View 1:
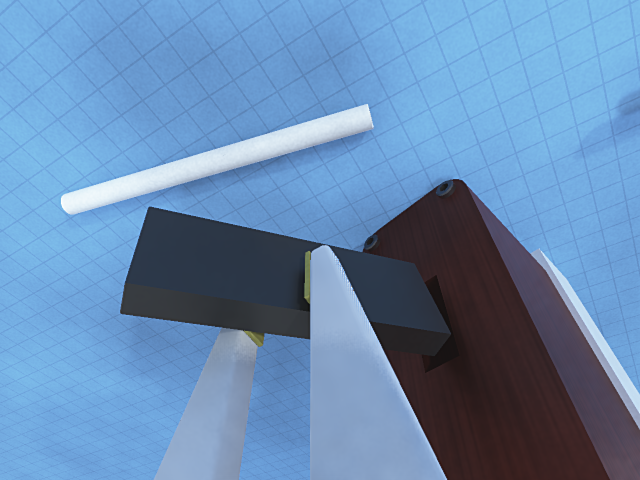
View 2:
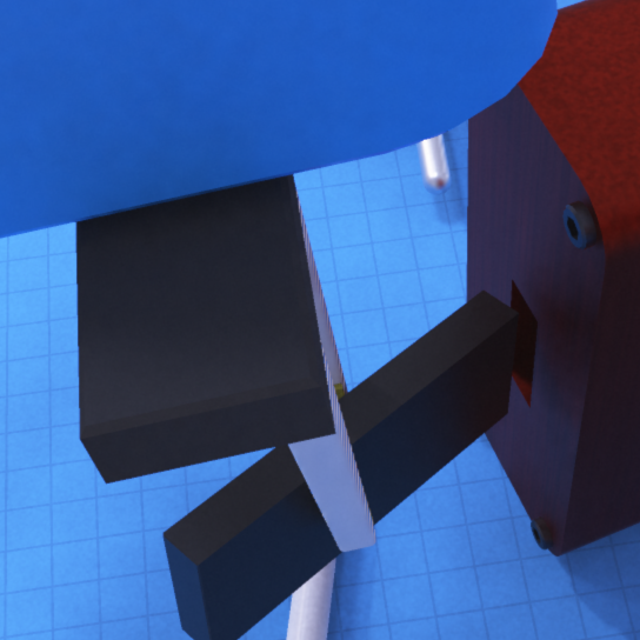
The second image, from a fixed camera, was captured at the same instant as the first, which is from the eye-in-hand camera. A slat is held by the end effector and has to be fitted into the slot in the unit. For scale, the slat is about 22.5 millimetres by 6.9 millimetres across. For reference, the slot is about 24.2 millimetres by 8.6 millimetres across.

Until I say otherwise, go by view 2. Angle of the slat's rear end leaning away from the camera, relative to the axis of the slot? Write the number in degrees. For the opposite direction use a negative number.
-20

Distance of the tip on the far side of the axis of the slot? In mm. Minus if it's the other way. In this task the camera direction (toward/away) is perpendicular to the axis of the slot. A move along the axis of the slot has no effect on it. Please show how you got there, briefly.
View 2: tip at [496, 353], slot at [521, 346]
View 1: tip at [424, 306], slot at [431, 320]
Let g be the gap along the axis, d the offset away from view 2's camera, and s the offset downward in view 2
s ≈ -0.3 mm
In view 2 it looks 3.9 mm out along the axis: 0.96 g + 0.27 d = 3.9
In view 1 it looks -1.4 mm across the axis (down is positive): -0.85 d + 0.52 s = -1.4
Solving: g = 3.7 mm, d = 1.5 mm
Answer: 1.5

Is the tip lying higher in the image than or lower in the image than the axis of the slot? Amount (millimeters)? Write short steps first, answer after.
Tip at [496, 353], slot at [521, 346]
Gap along the axis ≈ 3.7 mm
Pushed straight in, it lands at [518, 344]
Its miss has a component of 2.2 px toward the top of the picture
Scale that way ≈ 6.53 px/mm
Offset = 2.2 / 6.53 = 0.3 mm
Answer: Higher, 0.3 mm

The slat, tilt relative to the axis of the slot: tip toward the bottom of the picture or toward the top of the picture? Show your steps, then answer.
Tip at [496, 353]
50 mm back along its center line: [254, 546]
If it were straight, that would be at [187, 471]
The difference has a component of 90.8 px toward the bottom of the picture
At about 7.1 px/mm, that's 90.8 / 7.1 = 12.8 mm
Its rear end leans asin(12.8 / 50) = 15° that way, so its tip points toward the top of the picture
Answer: Up

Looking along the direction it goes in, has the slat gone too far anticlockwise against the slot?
Yes

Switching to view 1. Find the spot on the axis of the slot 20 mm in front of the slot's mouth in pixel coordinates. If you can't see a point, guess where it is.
[373, 273]

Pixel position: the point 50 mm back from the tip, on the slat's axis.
[200, 266]

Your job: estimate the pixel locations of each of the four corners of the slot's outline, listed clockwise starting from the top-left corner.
[408, 292], [436, 274], [459, 355], [425, 373]

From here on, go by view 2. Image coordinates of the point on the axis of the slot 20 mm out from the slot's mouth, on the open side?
[401, 392]

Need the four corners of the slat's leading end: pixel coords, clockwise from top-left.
[484, 289], [519, 312], [508, 412], [475, 390]

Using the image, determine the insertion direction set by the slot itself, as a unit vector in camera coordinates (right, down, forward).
[0.92, -0.35, 0.19]

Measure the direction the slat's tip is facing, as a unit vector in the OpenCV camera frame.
[0.69, -0.54, 0.49]

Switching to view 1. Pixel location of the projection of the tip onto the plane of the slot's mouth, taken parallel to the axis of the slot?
[434, 314]
